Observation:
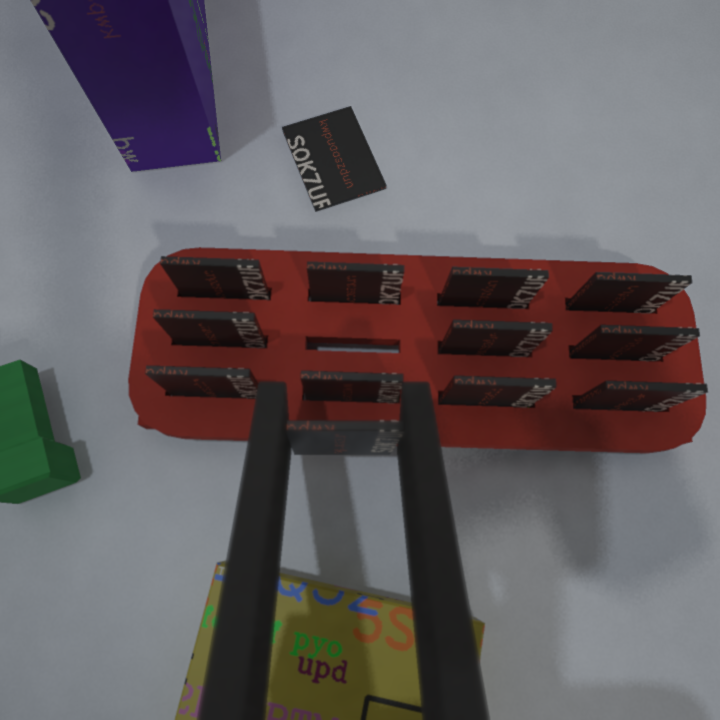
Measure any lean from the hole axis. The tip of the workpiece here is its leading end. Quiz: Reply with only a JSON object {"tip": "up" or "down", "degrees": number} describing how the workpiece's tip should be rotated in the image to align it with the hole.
{"tip": "up", "degrees": 2}
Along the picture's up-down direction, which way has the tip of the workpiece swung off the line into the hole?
Downward
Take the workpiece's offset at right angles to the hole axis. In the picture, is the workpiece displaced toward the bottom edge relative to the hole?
Yes
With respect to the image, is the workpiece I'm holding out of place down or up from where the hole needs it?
down
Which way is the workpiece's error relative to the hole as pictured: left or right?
Left
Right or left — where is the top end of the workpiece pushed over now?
It is pushed over to the right.
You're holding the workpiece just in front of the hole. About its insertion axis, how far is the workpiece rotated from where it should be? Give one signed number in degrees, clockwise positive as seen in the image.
-2°
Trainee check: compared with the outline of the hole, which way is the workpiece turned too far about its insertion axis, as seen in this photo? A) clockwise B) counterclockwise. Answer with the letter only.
B
